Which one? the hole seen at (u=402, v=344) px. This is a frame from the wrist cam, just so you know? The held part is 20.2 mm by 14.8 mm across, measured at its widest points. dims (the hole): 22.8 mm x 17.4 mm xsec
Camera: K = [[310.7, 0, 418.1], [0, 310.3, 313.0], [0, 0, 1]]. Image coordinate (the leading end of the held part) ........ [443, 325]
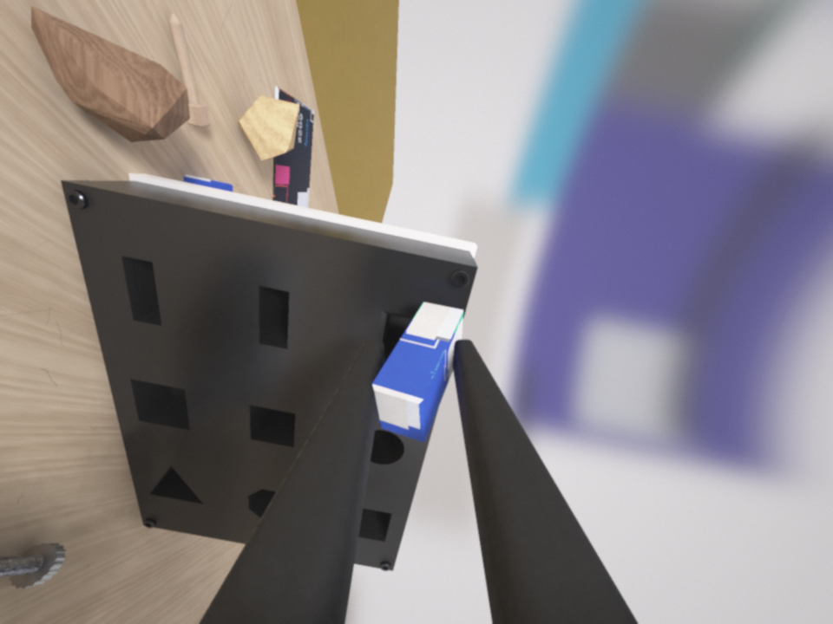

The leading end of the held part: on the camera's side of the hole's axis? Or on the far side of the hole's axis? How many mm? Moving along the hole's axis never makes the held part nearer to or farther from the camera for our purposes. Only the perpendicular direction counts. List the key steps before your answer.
Tip at [443, 325], hole at [402, 344]
Gap along the axis ≈ 7.8 mm
Pushed straight in, it lands at [443, 317]
Its miss has a component of 30.8 px towards the camera
Scale that way ≈ 2.2 px/mm
Offset = 30.8 / 2.2 = 14.0 mm
Answer: Camera's side, 14.0 mm
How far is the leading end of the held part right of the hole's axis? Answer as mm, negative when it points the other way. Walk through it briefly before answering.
Tip at [443, 325], hole at [402, 344]
Gap along the axis ≈ 7.8 mm
Pushed straight in, it lands at [443, 317]
Its miss has a component of 37.9 px right
Scale that way ≈ 2.45 px/mm
Offset = 37.9 / 2.45 = 15.5 mm
Answer: 15.5
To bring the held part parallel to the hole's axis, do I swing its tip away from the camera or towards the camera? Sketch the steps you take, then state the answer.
If it were straight, the held part would be seen about 25° from end-on
It's seen about 43° from end-on
Its rear end leans 43 - 25 = 18° away from the camera, so its tip points towards the camera
Answer: Away
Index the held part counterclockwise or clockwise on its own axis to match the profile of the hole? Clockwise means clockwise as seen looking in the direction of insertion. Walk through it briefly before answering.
Across its tip, its midline runs from [427, 322] to [460, 329]
Matched to the hole, that would run from [427, 320] to [459, 331]
So it's rolled about 10° counterclockwise
Answer: Clockwise
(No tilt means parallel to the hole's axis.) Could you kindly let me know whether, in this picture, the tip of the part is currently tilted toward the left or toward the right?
The tip is tilted toward the right.
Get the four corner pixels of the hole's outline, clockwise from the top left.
[386, 315], [428, 324], [417, 371], [378, 363]
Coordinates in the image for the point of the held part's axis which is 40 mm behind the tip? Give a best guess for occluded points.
[400, 412]
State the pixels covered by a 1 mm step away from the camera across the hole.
2.1
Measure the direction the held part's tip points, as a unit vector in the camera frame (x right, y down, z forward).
[0.36, -0.59, 0.73]
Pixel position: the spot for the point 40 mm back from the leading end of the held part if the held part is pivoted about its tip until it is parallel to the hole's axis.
[446, 391]
